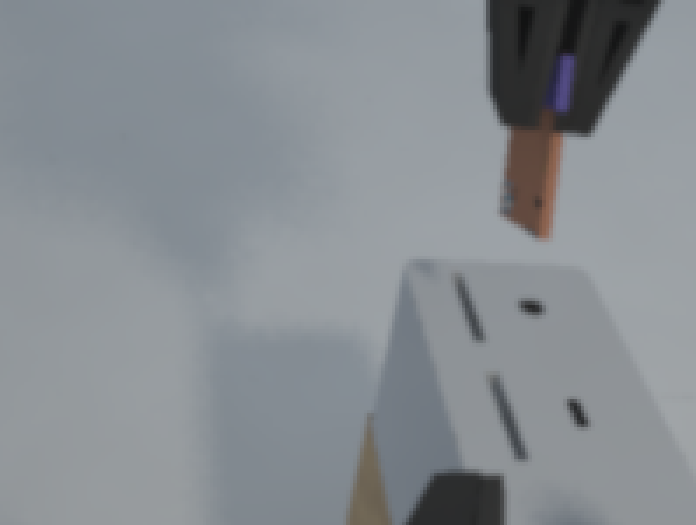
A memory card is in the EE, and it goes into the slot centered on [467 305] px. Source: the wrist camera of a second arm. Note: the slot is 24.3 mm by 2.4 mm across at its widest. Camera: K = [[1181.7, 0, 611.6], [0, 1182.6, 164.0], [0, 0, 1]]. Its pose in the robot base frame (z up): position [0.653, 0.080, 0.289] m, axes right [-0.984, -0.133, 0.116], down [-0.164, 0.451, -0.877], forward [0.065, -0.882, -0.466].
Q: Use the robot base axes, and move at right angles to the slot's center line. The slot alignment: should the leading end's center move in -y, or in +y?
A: -y
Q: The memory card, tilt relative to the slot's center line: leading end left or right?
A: right
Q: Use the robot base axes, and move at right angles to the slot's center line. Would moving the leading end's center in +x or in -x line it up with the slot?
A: +x
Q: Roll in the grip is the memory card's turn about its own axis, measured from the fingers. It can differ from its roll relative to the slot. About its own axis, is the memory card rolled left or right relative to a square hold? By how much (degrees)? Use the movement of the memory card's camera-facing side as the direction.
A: right, 4°
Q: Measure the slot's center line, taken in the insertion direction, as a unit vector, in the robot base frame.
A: [0.13, 0.06, -0.99]
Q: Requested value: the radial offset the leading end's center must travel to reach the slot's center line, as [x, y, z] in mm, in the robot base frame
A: [8.3, -16.9, 0.0]
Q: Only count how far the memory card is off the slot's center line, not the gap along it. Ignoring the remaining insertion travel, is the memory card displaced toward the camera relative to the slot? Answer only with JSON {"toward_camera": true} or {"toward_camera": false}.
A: {"toward_camera": true}
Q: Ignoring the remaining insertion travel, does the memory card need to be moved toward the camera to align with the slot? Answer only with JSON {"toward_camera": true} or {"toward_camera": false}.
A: {"toward_camera": false}
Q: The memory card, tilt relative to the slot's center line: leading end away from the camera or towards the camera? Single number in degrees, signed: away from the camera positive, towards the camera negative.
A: -19
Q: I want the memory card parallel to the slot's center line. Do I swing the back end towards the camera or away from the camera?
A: towards
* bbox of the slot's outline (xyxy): [450, 272, 486, 340]
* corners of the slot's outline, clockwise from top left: [450, 272], [461, 272], [486, 340], [474, 340]
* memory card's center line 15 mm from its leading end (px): [533, 145]
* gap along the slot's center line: 30 mm
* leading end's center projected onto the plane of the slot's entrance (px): [488, 361]
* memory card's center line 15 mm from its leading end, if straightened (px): [541, 154]
